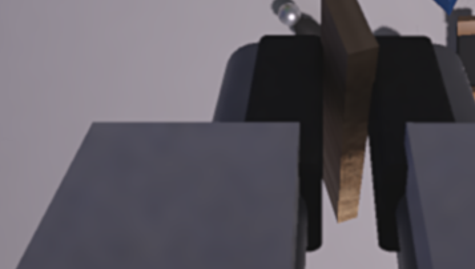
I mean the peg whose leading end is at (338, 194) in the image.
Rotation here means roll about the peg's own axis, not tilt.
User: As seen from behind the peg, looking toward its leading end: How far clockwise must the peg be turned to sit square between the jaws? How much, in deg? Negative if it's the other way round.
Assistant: 18

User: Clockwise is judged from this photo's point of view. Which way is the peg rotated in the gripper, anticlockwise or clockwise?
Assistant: anticlockwise

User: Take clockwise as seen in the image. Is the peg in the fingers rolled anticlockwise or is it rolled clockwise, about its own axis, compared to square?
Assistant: anticlockwise
